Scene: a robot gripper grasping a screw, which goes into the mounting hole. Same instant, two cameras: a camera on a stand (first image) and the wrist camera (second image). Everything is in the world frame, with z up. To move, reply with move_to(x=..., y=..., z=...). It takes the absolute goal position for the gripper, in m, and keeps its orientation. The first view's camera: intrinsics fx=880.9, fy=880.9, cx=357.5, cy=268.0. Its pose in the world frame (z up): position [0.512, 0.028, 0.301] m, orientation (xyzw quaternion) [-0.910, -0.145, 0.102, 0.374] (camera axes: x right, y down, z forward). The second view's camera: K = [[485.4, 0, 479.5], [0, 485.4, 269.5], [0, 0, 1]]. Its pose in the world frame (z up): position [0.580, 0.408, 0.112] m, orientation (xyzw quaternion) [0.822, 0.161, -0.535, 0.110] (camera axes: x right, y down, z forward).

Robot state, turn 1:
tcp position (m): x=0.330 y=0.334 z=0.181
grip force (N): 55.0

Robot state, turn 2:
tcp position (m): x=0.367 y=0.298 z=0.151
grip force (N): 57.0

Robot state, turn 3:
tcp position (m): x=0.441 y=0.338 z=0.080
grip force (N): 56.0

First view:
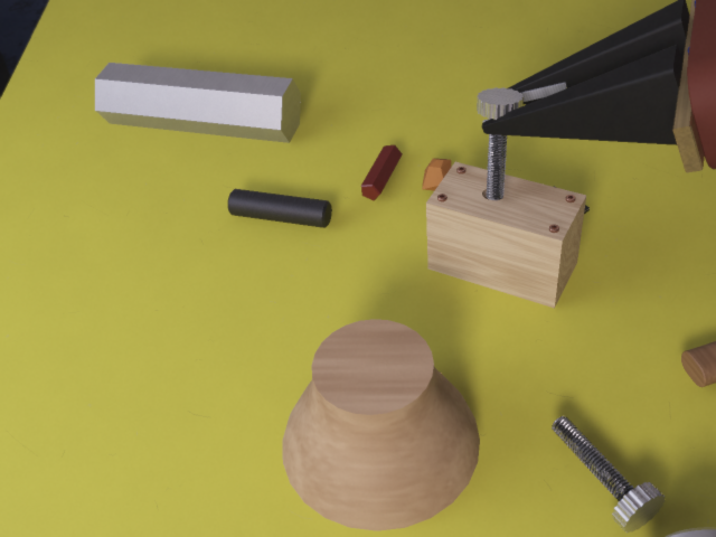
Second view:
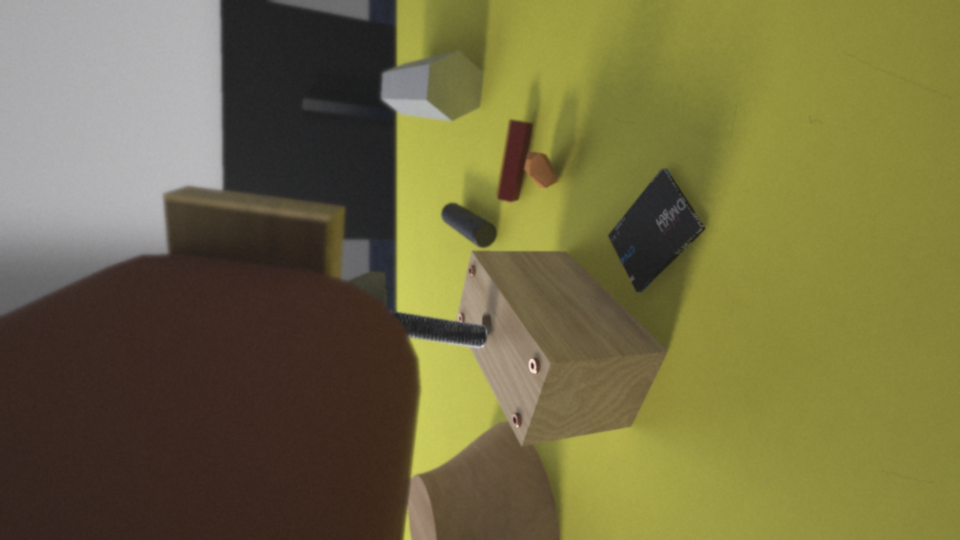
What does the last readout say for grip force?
56.0 N
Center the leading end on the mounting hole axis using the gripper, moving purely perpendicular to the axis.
move_to(x=0.439, y=0.342, z=0.080)
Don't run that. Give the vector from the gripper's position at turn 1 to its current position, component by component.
x=0.111 y=0.004 z=-0.101
